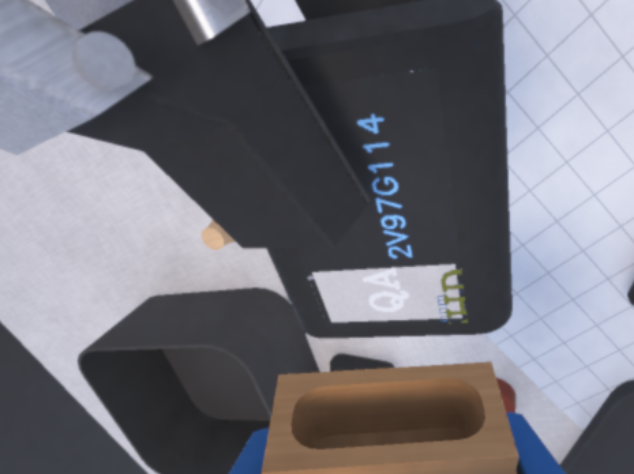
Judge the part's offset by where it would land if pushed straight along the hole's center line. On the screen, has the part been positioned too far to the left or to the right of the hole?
It has been positioned too far to the right.

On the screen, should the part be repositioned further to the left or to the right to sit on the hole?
It should be repositioned further to the left.

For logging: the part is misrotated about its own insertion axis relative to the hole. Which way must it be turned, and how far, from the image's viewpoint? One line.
counterclockwise 11.2 degrees

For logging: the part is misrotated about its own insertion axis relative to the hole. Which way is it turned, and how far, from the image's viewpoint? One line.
clockwise 11.2 degrees

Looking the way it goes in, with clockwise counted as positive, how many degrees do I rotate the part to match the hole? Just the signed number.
-11.2

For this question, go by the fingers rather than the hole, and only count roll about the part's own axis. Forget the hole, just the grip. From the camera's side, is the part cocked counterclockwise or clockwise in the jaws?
counterclockwise

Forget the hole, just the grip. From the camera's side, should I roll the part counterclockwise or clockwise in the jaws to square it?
clockwise

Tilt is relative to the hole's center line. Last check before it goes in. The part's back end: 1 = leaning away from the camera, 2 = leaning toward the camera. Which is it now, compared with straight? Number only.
2

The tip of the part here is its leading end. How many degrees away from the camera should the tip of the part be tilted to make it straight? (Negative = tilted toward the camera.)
-3.0°

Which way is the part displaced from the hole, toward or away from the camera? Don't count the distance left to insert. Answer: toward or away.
away

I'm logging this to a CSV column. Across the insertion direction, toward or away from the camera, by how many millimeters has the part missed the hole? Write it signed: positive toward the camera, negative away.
-5.0

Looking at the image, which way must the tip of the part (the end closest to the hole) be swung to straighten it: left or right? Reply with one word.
left
